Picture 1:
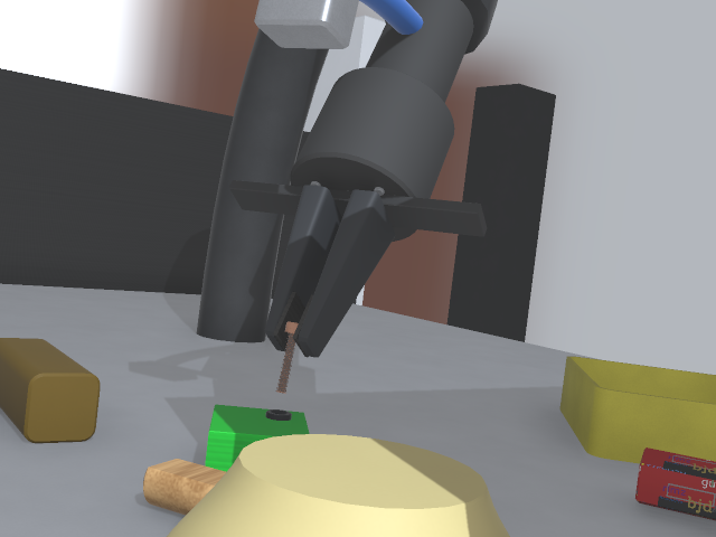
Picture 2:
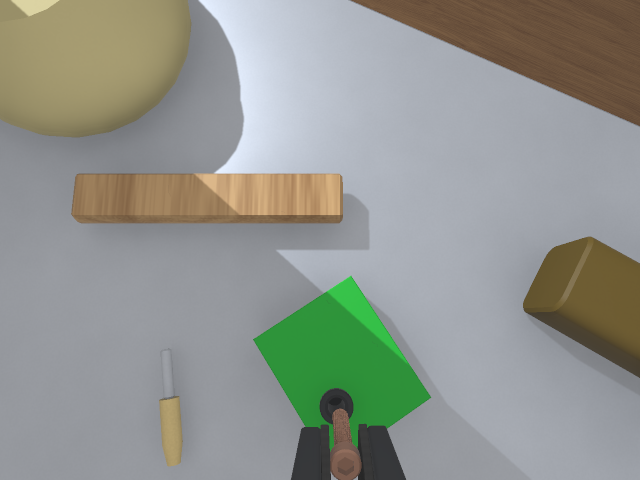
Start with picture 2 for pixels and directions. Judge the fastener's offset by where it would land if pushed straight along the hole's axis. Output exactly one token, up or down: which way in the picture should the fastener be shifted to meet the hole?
up

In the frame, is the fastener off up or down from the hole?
down

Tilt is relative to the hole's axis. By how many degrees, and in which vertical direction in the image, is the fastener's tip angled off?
9.5° up

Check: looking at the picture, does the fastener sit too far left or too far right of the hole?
Too far right

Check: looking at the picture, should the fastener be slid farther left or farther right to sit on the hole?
Farther left

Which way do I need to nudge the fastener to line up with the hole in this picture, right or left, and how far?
Left, 0.8 mm
